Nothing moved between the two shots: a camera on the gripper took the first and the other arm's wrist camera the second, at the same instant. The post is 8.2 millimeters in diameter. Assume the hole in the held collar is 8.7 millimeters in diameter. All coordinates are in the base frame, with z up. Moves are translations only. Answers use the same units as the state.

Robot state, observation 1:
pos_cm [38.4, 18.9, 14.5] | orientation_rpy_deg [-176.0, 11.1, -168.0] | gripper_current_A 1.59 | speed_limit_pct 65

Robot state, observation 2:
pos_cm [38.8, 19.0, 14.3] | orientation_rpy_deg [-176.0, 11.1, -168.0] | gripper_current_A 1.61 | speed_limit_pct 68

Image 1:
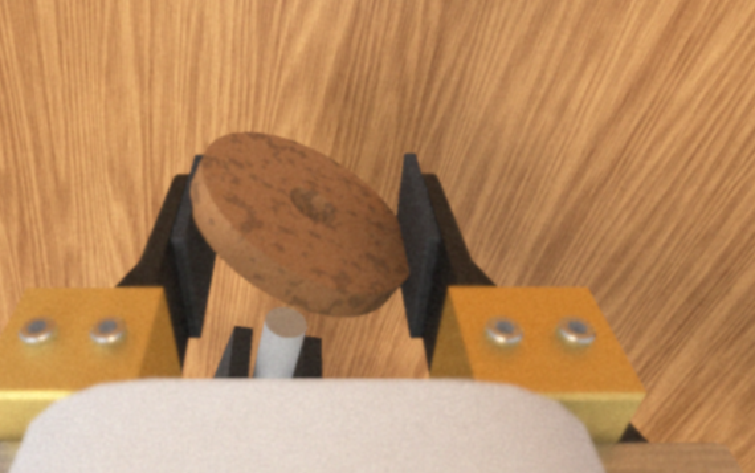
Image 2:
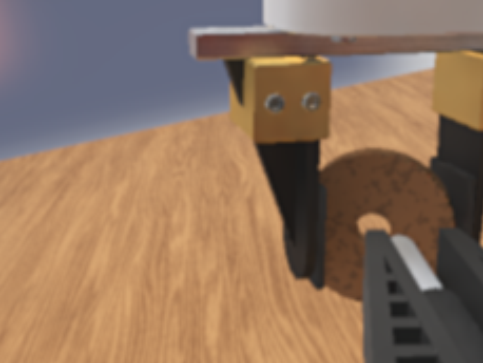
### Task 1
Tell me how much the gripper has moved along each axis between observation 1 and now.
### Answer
[0.4, 0.1, -0.2]
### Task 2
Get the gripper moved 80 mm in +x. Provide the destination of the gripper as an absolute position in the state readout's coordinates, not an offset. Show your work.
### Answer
Now at [38.8, 19.0, 14.3]
Move by [8.0, 0.0, 0.0]
x: 38.8 + 8.0 = 46.8
y: 19.0 + 0.0 = 19.0
z: 14.3 + 0.0 = 14.3
Final answer: [46.8, 19.0, 14.3]
